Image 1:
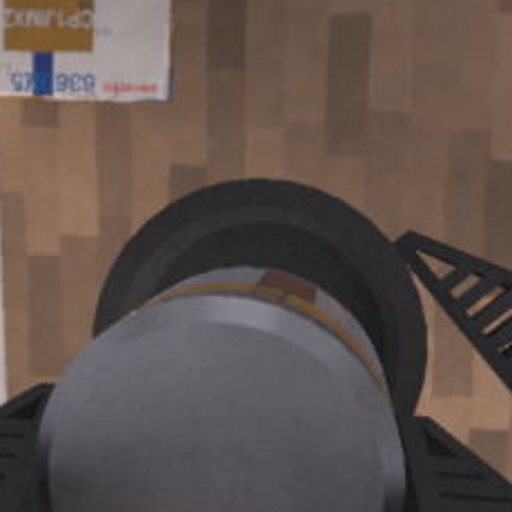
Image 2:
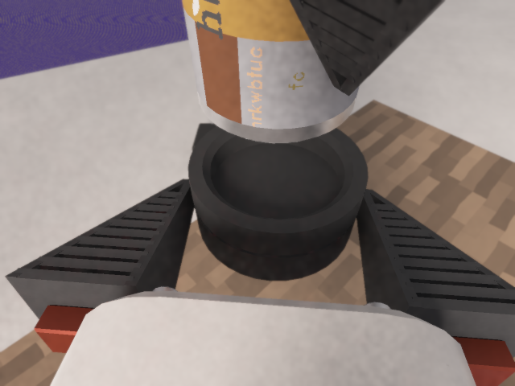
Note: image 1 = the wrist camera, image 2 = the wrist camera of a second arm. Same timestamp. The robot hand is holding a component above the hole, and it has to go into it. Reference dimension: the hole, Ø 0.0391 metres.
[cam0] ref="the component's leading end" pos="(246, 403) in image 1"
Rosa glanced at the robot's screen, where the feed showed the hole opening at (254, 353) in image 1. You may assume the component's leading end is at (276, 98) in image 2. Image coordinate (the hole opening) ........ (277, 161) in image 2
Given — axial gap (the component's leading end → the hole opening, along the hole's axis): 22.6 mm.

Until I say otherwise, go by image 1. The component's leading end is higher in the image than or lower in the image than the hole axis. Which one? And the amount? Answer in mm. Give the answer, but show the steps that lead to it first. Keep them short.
Leading end at (246, 403), hole at (254, 353)
Gap along the axis ≈ 22.6 mm
Pushed straight in, it lands at (263, 376)
Its miss has a component of 23.1 px toward the bottom of the picture
Scale that way ≈ 6.56 px/mm
Offset = 23.1 / 6.56 = 3.5 mm
Answer: 3.5 mm lower
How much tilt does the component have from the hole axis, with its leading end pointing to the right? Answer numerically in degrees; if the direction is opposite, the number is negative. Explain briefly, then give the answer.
Leading end at (246, 403)
30 mm back along its center line: (219, 472)
If it were straight, that would be at (209, 459)
The difference has a component of 9.9 px to the right
At about 10.07 px/mm, that's 9.9 / 10.07 = 1.0 mm
Its rear end leans asin(1.0 / 30) = 2° that way, so its leading end points to the left
Answer: -2
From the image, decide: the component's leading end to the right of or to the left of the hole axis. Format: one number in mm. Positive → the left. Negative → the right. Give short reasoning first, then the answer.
Leading end at (246, 403), hole at (254, 353)
Gap along the axis ≈ 22.6 mm
Pushed straight in, it lands at (263, 376)
Its miss has a component of 10.0 px to the right
Scale that way ≈ 6.58 px/mm
Offset = 10.0 / 6.58 = 1.5 mm
Answer: -1.5
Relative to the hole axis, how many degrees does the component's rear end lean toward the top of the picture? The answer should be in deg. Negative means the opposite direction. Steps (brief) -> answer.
Leading end at (246, 403)
30 mm back along its center line: (219, 472)
If it were straight, that would be at (209, 459)
The difference has a component of 12.8 px toward the bottom of the picture
At about 9.86 px/mm, that's 12.8 / 9.86 = 1.3 mm
Its rear end leans asin(1.3 / 30) = 2° that way, so its leading end points toward the top of the picture
Answer: -2
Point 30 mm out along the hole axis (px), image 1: (226, 385)
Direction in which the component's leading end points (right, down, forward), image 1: [0.15, -0.27, 0.95]
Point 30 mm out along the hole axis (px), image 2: (283, 60)
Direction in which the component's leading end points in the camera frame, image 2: [0.01, 0.65, 0.76]
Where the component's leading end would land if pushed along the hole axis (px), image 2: (272, 169)
